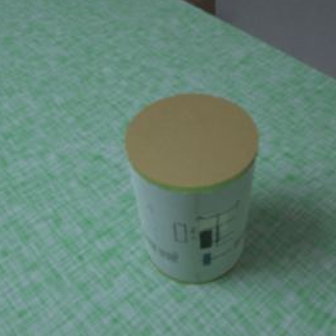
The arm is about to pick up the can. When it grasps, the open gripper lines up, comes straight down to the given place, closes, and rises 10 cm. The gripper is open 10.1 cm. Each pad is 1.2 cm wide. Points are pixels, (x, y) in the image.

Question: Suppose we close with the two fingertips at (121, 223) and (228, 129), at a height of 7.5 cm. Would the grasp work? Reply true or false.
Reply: true
